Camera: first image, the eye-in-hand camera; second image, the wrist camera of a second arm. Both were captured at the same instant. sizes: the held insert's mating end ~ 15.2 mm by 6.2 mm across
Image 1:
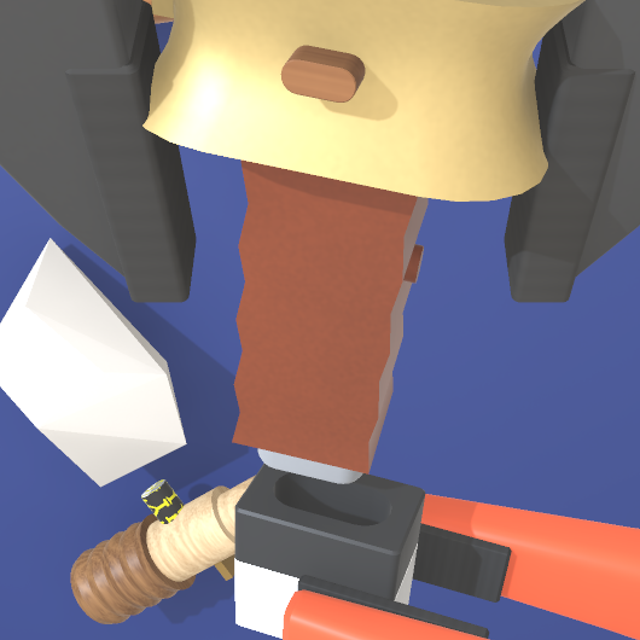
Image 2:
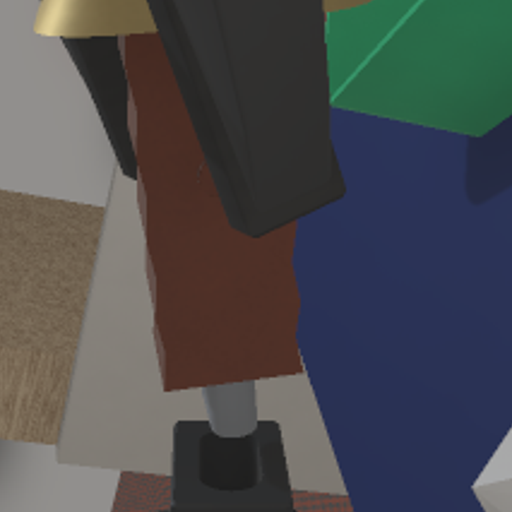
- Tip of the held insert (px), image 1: x=310, y=461
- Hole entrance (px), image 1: x=332, y=497
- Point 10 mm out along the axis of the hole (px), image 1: x=336, y=441
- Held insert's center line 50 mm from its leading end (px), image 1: x=350, y=116
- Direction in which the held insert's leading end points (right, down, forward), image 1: [-0.11, 0.73, 0.67]
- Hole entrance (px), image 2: x=229, y=458
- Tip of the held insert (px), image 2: x=229, y=410
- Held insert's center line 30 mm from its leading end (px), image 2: x=210, y=193
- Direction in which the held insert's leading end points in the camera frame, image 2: [0.08, 0.89, 0.45]
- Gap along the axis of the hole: 5 mm
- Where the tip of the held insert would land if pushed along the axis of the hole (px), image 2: x=228, y=446
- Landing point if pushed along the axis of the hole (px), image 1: x=309, y=491
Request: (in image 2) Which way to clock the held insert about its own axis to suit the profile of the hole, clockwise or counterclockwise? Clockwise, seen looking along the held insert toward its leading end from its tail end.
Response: Clockwise
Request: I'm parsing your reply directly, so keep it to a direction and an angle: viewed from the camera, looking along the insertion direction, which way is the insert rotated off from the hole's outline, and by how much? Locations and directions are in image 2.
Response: counterclockwise 6°
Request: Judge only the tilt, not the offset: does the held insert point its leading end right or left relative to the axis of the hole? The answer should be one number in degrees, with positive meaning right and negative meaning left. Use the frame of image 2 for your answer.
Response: +5
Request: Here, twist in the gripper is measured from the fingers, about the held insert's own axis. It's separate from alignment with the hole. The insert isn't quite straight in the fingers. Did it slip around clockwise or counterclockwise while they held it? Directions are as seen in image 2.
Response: It slipped around clockwise, 12 degrees.
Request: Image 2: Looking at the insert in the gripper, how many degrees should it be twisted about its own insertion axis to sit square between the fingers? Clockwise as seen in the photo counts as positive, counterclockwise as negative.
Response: -12°
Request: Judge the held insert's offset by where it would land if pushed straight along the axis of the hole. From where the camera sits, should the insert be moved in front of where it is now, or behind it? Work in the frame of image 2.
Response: in front
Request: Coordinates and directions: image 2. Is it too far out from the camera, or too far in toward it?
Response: Too far out from the camera, 4 mm.
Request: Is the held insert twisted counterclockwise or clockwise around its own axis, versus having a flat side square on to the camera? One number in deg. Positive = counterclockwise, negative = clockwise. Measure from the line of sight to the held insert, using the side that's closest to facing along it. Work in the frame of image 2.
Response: +6
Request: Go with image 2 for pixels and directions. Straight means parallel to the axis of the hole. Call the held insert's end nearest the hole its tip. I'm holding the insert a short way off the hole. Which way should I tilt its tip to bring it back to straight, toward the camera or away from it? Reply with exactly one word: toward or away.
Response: toward
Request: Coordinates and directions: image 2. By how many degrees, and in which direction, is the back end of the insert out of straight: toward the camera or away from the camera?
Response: 4°, toward the camera
